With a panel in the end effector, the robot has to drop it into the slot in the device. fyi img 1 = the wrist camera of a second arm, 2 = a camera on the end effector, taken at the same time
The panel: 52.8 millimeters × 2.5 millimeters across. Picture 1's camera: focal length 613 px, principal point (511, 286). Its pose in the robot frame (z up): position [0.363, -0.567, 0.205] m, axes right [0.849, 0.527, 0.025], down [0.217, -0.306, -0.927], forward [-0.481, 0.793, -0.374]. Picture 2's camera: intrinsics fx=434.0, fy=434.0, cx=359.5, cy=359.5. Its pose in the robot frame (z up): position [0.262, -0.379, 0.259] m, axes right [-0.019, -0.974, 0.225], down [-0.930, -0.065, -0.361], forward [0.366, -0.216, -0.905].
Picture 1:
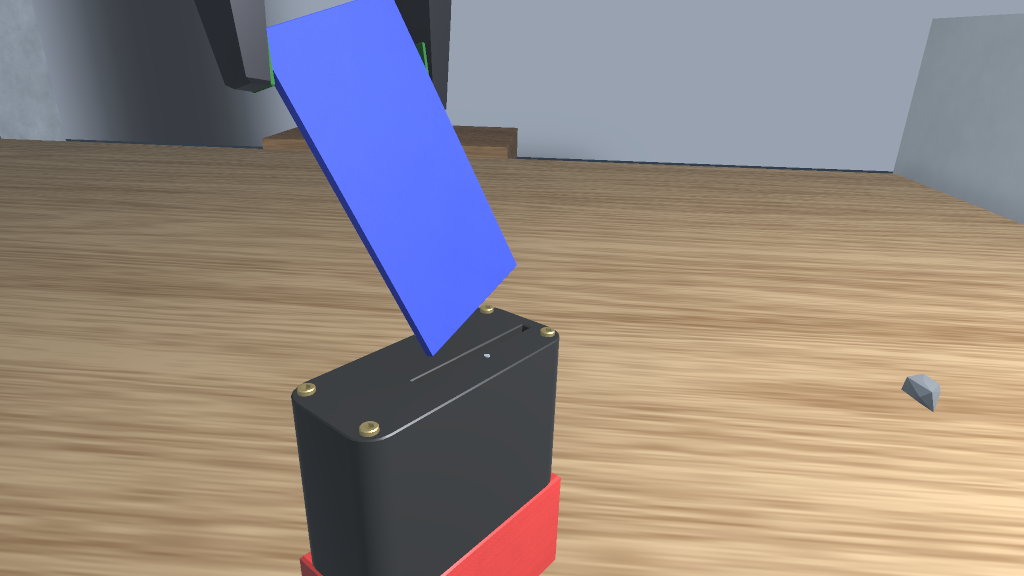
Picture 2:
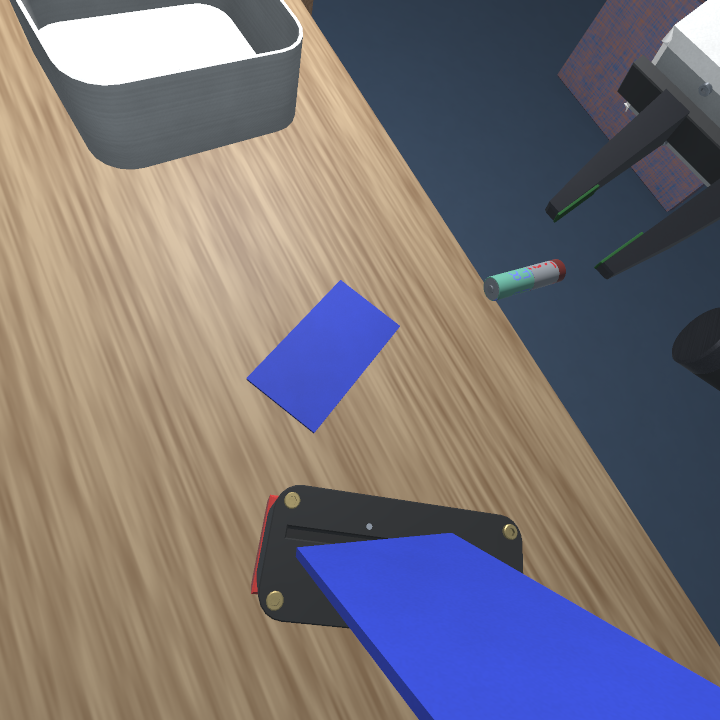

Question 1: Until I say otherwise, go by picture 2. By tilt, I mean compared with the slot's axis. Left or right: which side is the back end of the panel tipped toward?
Right
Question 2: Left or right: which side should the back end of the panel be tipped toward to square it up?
Left
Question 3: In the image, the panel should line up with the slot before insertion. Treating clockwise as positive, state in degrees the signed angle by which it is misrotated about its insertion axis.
-9°
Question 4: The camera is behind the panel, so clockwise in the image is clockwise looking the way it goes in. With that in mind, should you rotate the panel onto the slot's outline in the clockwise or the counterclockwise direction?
Rotate it in the clockwise direction.
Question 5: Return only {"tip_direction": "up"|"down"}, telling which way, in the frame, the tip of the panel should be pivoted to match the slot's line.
{"tip_direction": "down"}
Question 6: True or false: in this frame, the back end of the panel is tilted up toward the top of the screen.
False
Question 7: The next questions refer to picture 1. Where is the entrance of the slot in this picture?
(475, 351)
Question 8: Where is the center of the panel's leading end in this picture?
(476, 307)
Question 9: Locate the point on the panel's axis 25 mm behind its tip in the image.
(442, 240)
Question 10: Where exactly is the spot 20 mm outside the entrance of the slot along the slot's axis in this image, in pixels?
(476, 296)
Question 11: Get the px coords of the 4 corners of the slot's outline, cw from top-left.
(411, 380), (522, 324), (529, 327), (419, 384)
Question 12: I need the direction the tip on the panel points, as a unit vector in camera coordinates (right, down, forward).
[0.40, 0.84, 0.37]
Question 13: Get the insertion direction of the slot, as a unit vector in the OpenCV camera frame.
[-0.03, 0.93, 0.37]
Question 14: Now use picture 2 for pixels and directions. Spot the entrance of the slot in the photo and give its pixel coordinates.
(367, 542)
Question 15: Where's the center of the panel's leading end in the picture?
(380, 543)
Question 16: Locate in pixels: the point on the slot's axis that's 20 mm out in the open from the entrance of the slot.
(384, 543)
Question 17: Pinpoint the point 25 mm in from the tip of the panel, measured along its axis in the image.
(430, 582)
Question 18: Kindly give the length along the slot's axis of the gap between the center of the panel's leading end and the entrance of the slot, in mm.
16.2
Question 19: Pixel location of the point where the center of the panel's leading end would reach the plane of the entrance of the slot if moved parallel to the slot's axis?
(367, 542)
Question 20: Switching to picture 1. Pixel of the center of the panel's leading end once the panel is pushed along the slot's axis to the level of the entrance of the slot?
(476, 351)
